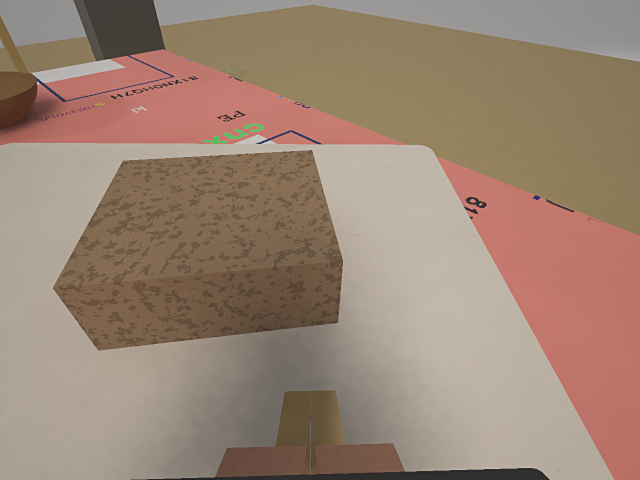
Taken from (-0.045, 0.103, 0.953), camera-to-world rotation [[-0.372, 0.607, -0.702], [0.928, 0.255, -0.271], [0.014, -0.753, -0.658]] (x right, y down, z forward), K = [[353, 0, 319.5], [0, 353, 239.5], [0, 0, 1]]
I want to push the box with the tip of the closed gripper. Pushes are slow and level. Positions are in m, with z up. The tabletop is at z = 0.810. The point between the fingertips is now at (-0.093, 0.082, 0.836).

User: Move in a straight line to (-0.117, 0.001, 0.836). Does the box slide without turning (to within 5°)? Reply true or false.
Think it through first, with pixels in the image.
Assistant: The push goes from (310, 405) to (162, 283).
In the image, it goes mostly left.
The center of mass is at (221, 235). Projected to the push's height, it's at (220, 228).
The push's line passes below the center of mass.
Pushing left, below the center of mass, turns it clockwise.
Answer: false

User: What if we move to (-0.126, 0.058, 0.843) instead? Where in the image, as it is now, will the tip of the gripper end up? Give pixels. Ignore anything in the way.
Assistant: (286, 297)

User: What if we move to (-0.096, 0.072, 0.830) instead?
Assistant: (288, 391)
